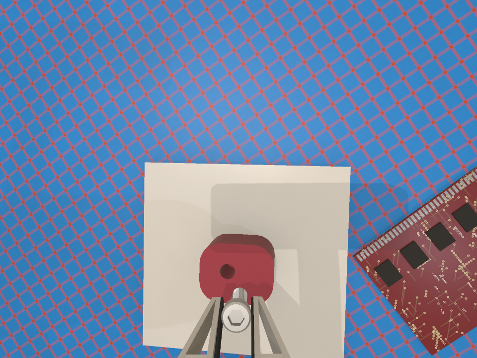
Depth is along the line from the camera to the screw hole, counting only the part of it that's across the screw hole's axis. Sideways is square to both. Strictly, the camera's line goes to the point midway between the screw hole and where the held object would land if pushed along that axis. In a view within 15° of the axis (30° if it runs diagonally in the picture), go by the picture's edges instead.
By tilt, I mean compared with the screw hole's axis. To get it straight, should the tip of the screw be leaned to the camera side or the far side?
Lean it 9° to the camera side.
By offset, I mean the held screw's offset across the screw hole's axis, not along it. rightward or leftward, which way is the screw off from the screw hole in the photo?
rightward
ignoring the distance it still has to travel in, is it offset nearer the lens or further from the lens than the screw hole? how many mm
further from the lens, 4.0 mm
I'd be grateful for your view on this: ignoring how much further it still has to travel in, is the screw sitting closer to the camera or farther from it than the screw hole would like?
farther
